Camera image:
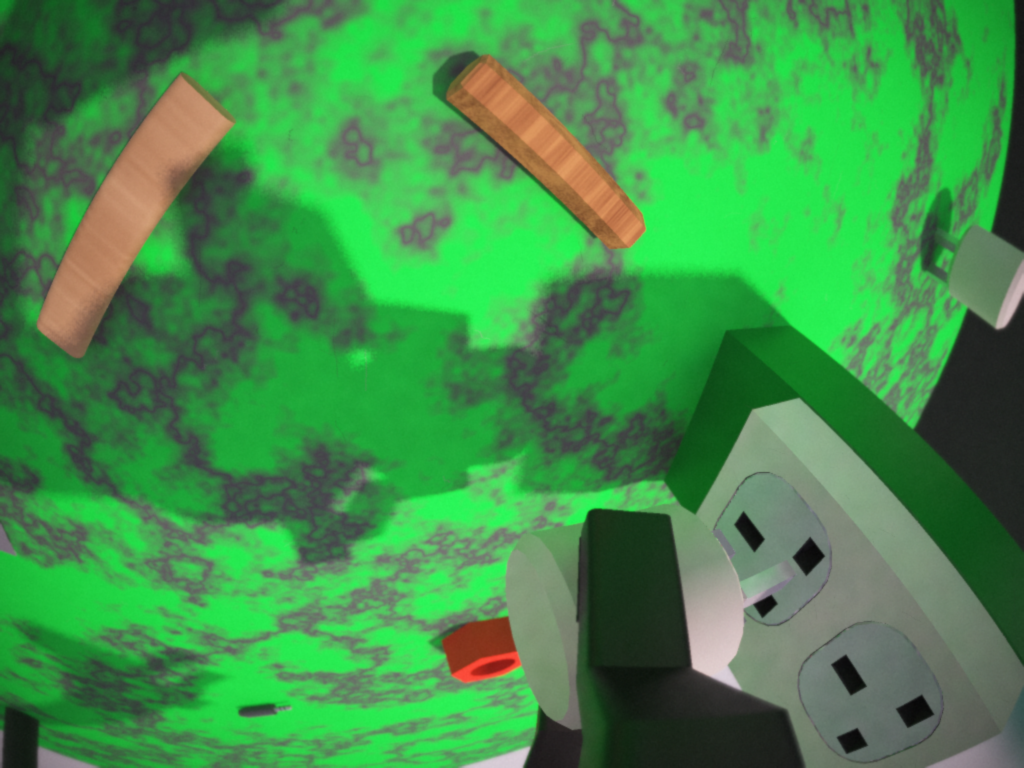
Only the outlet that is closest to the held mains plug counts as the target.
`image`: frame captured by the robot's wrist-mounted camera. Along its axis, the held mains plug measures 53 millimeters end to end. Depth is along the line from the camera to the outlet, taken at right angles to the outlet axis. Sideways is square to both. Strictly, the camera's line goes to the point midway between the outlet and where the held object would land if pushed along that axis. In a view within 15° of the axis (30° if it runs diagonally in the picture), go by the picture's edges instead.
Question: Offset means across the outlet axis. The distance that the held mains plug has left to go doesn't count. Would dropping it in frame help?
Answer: No
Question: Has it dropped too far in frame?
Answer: Yes
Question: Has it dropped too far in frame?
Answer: Yes
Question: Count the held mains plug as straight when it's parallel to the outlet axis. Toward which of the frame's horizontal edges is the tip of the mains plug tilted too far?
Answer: Toward the bottom edge
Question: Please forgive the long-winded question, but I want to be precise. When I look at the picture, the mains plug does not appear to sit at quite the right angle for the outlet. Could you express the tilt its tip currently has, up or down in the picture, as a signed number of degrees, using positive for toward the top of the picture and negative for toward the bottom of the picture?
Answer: -3°
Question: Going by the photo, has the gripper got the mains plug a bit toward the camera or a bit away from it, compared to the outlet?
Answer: A bit toward the camera, 0.8 mm.
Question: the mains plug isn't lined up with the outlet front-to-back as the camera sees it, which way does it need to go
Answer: back, away from the camera
